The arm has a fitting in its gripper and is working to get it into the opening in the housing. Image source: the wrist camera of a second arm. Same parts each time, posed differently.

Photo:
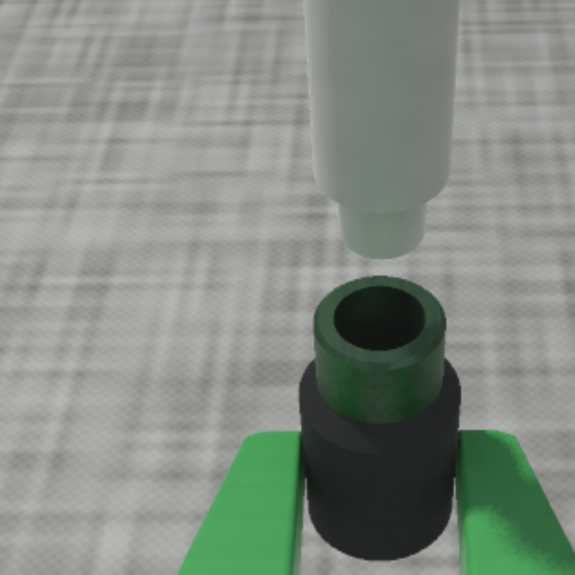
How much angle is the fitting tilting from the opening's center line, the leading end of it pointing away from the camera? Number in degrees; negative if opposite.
0
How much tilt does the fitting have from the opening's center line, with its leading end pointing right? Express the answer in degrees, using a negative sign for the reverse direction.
0
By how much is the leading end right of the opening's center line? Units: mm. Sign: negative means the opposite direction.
0.2
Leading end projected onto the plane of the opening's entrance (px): x=382, y=318

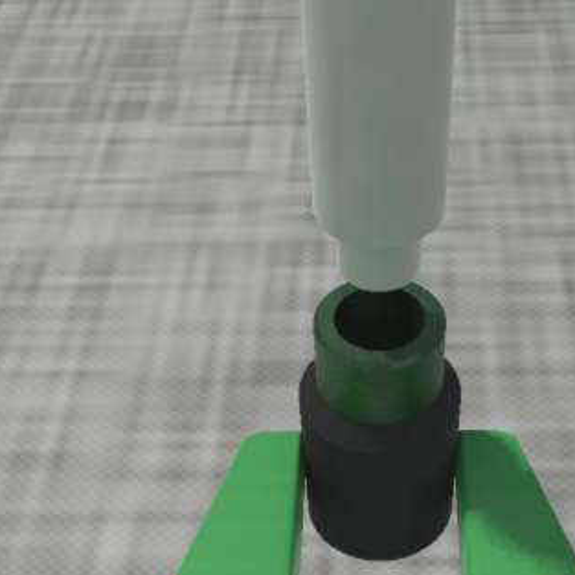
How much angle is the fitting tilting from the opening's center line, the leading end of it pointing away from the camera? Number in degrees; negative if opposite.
0
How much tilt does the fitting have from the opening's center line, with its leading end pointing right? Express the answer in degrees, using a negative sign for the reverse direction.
0
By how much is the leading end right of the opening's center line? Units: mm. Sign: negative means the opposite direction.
0.0
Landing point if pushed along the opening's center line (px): x=379, y=317

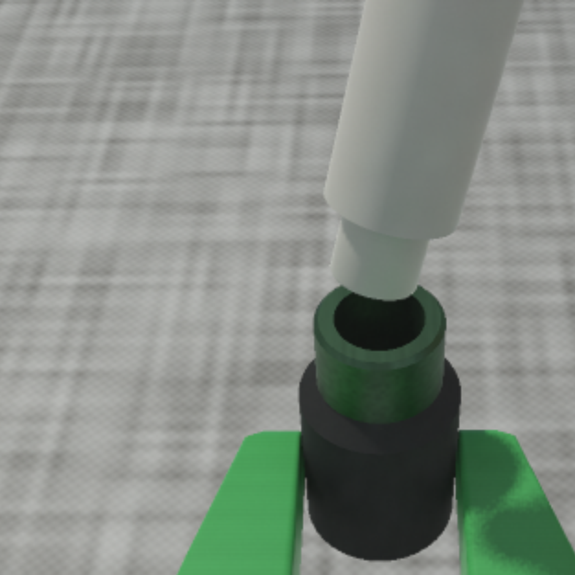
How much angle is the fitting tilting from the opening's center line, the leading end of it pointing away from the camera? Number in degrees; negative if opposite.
-16
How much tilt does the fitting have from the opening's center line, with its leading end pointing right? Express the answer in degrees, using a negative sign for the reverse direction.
-14
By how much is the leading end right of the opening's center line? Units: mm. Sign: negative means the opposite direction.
-0.4
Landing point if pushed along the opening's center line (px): x=373, y=355

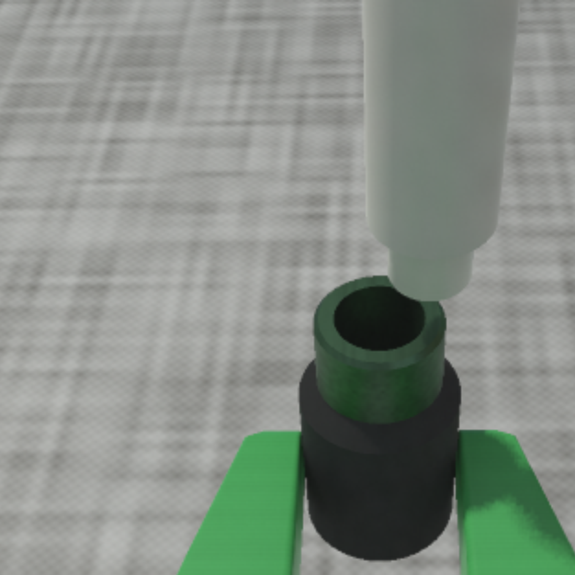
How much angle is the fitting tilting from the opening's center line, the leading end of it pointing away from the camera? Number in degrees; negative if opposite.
0
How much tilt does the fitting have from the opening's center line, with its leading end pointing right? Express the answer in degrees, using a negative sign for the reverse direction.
0
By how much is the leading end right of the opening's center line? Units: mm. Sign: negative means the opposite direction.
3.5
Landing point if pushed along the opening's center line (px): x=427, y=320

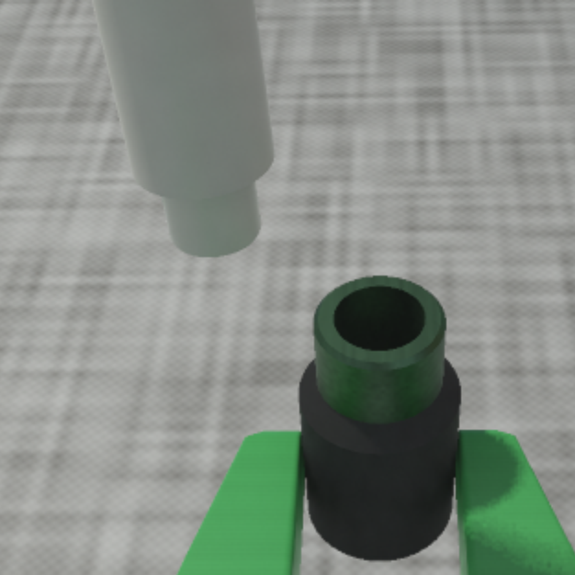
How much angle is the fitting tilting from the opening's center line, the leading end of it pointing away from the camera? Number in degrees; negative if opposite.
-7
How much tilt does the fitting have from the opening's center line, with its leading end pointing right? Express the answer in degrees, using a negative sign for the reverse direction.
2
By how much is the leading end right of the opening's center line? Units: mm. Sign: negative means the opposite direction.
-10.7
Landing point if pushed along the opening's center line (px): x=233, y=350

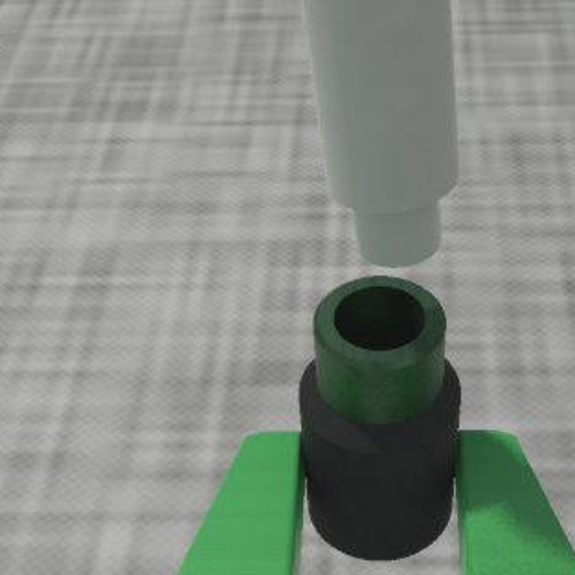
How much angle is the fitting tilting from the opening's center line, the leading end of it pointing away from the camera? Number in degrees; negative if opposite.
-8
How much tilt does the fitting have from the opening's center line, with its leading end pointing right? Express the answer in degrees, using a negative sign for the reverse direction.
5
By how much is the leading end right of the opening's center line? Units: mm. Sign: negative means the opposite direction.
1.4
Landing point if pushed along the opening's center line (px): x=398, y=311
